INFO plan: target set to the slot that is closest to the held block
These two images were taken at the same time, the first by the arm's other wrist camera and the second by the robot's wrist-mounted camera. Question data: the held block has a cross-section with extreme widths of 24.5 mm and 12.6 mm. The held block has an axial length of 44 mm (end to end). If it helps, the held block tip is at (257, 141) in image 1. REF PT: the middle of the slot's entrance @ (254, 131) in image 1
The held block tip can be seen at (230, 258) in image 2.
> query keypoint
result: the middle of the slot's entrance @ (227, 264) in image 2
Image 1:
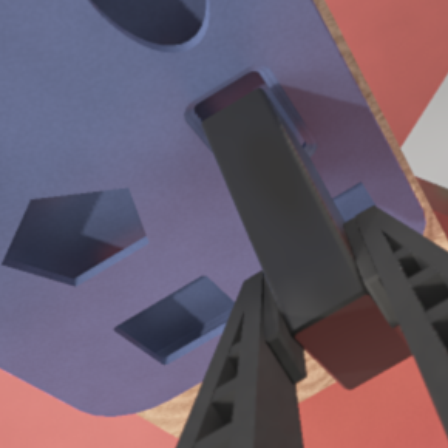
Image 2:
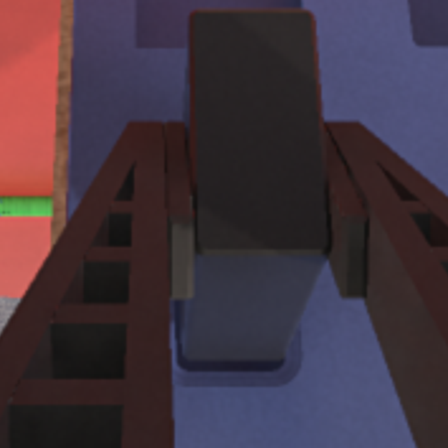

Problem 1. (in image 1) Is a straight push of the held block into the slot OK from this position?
Yes. It's lined up and straight, so guide it straight in.
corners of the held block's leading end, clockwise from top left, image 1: (201, 121), (259, 87), (308, 159), (256, 189)
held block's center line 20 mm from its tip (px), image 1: (297, 222)
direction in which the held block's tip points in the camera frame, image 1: [-0.33, -0.65, 0.69]
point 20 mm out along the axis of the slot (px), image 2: (236, 214)
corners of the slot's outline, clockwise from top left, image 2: (173, 168), (275, 168), (286, 369), (175, 369)
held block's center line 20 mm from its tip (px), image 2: (241, 206)
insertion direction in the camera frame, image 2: [0.00, 0.52, 0.86]
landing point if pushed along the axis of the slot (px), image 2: (229, 264)
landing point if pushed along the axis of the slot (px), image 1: (253, 132)
